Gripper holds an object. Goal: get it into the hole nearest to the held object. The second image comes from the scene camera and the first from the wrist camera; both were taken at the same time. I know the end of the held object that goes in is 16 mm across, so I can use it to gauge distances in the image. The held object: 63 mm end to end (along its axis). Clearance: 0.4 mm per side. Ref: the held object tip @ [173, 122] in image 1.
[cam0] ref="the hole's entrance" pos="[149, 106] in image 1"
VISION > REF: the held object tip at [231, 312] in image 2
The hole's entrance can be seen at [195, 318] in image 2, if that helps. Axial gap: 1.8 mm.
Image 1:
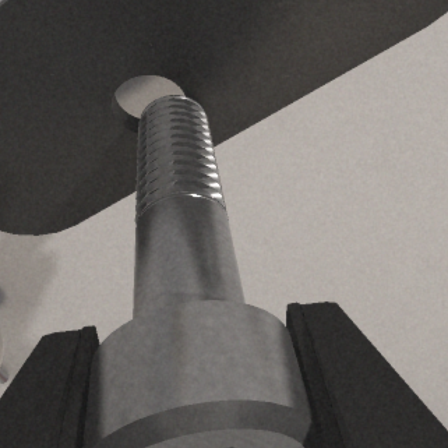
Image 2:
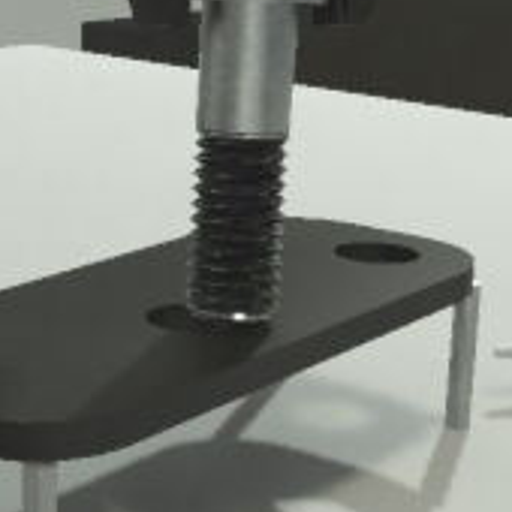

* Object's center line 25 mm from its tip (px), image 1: [180, 203]
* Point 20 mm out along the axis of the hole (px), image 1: [146, 170]
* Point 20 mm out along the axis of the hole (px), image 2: [199, 203]
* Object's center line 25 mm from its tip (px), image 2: [240, 164]
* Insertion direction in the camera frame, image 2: [-0.01, 0.97, 0.25]
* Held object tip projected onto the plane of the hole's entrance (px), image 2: [230, 322]
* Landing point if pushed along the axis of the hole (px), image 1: [173, 117]
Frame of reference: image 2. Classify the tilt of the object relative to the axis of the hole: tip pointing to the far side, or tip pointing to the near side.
Near side
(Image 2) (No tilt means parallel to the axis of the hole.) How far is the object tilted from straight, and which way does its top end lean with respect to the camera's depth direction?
4 degrees, top end away from the camera
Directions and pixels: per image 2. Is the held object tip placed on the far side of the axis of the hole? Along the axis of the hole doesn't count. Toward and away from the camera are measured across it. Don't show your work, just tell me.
No
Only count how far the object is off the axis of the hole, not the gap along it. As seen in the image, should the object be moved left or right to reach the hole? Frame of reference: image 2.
Left
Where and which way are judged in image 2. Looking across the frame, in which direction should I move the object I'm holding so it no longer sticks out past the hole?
To the left.
